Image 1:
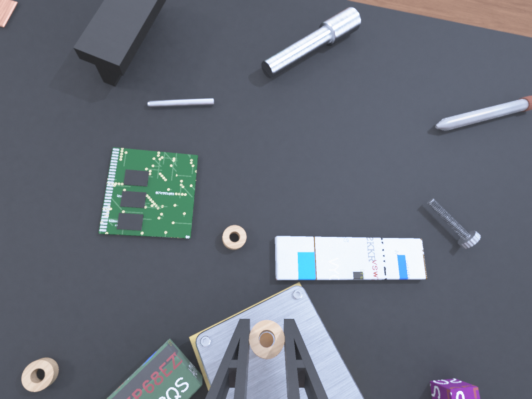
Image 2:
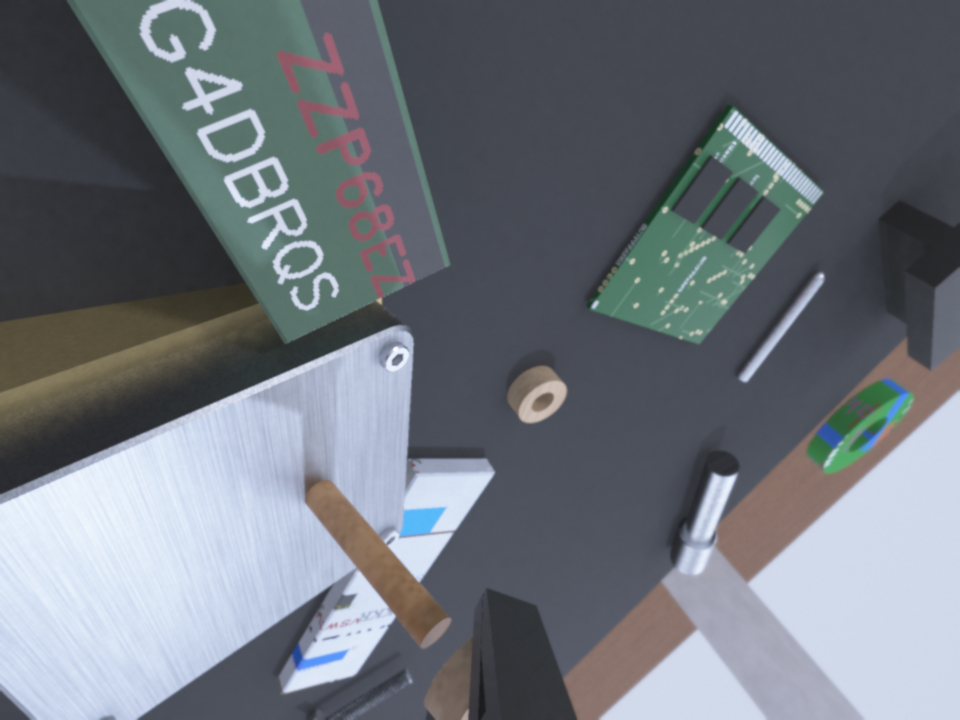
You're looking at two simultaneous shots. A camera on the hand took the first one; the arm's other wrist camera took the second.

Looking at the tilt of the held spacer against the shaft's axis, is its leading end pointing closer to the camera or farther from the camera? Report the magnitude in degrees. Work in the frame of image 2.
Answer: Farther, 2°
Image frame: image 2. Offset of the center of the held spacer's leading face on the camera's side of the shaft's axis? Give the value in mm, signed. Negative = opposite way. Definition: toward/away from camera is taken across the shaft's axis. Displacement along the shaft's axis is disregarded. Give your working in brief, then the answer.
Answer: Leading end at [459, 666], shaft at [436, 633]
Gap along the axis ≈ 6.4 mm
Pushed straight on, it lands at [432, 634]
Its miss has a component of 1.5 px closer to the camera
Scale that way ≈ 1.8 px/mm
Offset = 1.5 / 1.8 = 0.8 mm
Answer: 0.8
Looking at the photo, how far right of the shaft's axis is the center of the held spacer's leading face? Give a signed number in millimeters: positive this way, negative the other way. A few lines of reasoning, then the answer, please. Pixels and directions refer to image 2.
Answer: Leading end at [459, 666], shaft at [436, 633]
Gap along the axis ≈ 6.4 mm
Pushed straight on, it lands at [432, 634]
Its miss has a component of 3.0 px left
Scale that way ≈ 6.72 px/mm
Offset = 3.0 / 6.72 = 0.4 mm
Answer: -0.4
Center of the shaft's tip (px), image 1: [266, 339]
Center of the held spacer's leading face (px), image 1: [266, 340]
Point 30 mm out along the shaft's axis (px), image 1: [271, 330]
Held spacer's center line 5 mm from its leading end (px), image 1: [266, 339]
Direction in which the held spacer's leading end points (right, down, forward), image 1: [0.00, 0.49, 0.87]
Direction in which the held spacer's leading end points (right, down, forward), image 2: [-0.70, -0.49, 0.52]
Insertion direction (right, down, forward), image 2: [-0.68, -0.54, 0.50]
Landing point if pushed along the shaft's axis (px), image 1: [266, 342]
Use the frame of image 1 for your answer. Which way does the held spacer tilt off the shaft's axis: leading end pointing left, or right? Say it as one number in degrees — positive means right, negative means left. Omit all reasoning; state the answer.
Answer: 3
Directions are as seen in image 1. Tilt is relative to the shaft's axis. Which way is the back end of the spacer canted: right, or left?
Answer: It's canted left.
